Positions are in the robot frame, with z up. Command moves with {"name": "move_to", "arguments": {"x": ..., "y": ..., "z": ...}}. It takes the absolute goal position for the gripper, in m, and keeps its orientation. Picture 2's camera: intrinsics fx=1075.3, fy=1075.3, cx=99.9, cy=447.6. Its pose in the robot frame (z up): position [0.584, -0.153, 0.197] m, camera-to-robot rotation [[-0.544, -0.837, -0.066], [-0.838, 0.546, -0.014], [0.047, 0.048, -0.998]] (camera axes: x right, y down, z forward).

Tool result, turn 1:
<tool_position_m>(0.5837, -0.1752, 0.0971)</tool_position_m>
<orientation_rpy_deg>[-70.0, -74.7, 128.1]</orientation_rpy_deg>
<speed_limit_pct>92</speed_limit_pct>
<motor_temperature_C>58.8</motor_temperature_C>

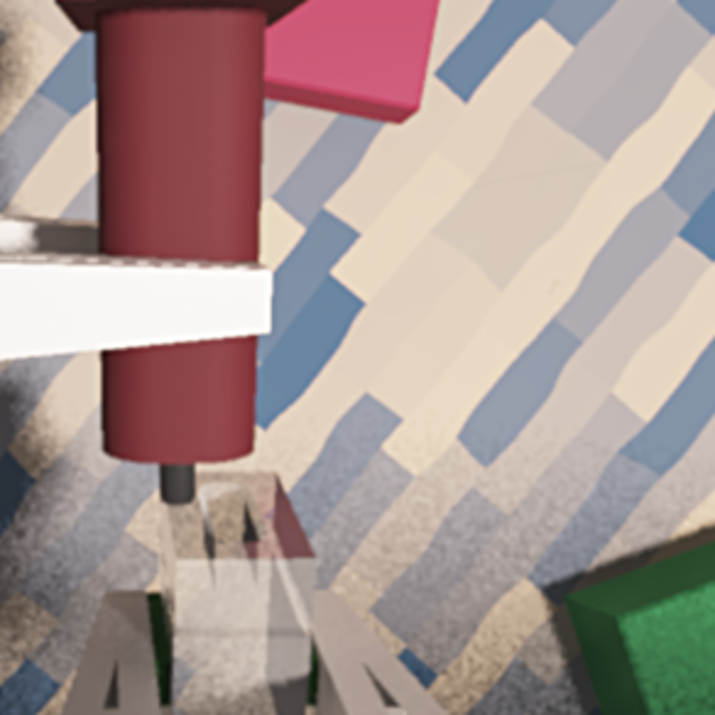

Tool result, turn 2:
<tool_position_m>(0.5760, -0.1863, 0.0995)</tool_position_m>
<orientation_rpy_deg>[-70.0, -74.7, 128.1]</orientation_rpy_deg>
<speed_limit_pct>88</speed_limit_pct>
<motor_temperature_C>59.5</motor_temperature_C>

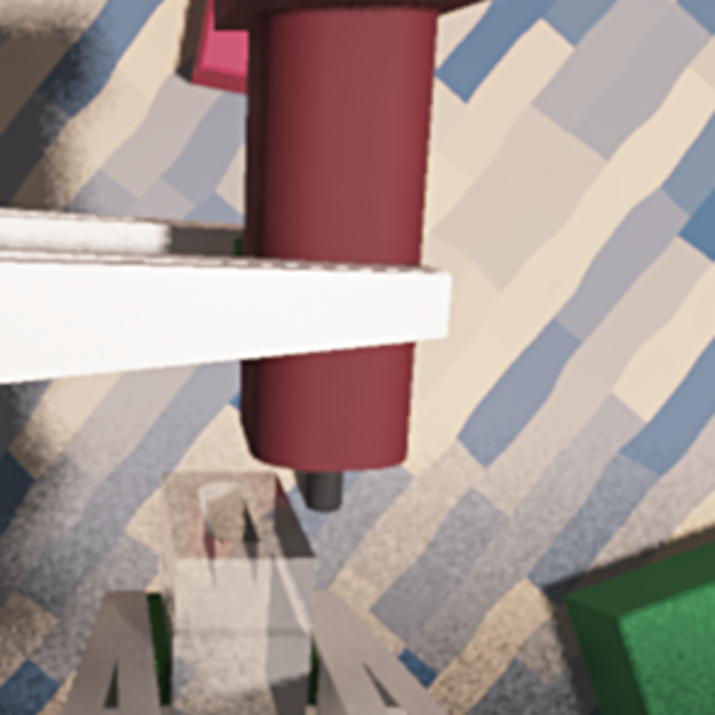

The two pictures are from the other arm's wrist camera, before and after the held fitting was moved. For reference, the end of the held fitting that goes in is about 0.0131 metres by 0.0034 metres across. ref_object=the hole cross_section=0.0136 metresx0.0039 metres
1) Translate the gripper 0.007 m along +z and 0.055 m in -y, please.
{"name": "move_to", "arguments": {"x": 0.5760, "y": -0.2413, "z": 0.1065}}
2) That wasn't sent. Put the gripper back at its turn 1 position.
{"name": "move_to", "arguments": {"x": 0.5837, "y": -0.1752, "z": 0.0971}}
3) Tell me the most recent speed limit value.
88%
